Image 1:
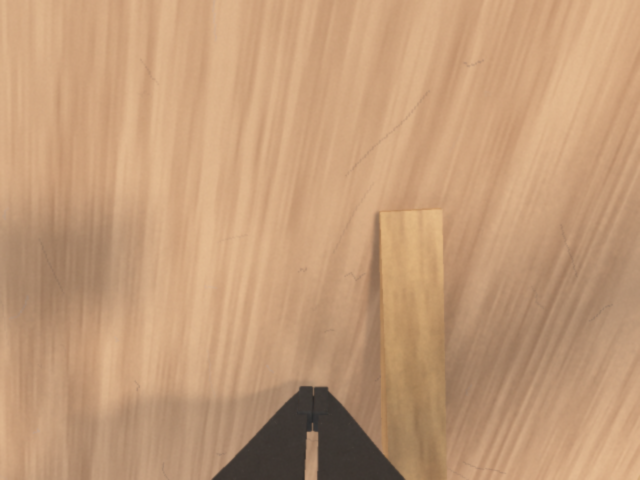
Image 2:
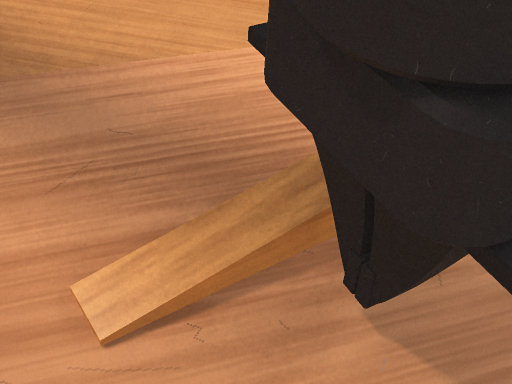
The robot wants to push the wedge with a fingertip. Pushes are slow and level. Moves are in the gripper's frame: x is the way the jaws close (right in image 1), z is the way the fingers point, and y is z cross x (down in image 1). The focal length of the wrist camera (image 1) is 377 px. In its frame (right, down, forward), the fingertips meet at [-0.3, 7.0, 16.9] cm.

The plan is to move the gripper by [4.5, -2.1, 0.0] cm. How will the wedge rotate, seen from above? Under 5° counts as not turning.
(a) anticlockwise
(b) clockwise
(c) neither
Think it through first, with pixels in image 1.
The push goes from [313, 395] to [418, 355].
In image 1, it goes mostly right.
The center of mass is at [411, 376].
The push's line passes above the center of mass.
Pushing right, above the center of mass, turns it clockwise.
Answer: b

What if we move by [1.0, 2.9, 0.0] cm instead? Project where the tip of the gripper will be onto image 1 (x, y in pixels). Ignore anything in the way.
[334, 448]

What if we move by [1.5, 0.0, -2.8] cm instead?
[352, 445]

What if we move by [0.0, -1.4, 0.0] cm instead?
[313, 368]
